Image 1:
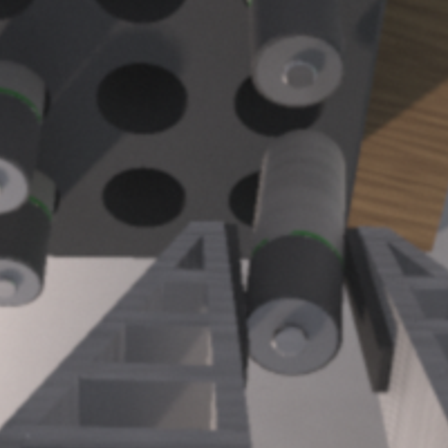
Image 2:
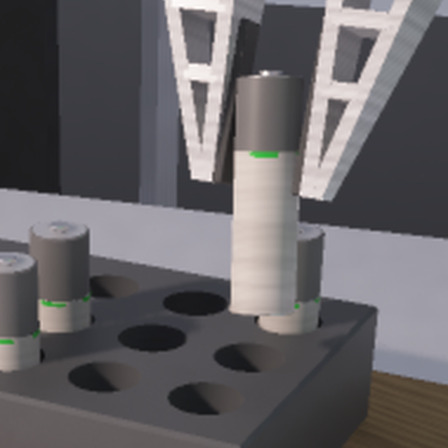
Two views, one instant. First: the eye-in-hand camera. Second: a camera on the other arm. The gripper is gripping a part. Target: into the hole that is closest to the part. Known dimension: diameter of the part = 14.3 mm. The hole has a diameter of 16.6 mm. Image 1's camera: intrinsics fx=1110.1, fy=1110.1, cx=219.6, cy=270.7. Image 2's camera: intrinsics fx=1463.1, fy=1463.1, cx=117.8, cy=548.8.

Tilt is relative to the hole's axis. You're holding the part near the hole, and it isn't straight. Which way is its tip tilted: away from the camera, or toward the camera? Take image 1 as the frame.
away

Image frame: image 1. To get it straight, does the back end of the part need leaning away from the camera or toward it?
Away from the camera

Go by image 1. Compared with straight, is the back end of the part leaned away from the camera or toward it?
Toward the camera

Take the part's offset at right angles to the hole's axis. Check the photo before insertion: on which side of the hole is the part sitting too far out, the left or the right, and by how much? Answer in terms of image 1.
The right, 3.3 mm

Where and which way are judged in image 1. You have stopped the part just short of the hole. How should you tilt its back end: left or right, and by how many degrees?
Right, 5°

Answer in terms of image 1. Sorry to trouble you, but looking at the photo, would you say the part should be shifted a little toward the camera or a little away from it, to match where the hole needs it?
toward

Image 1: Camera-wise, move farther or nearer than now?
Nearer
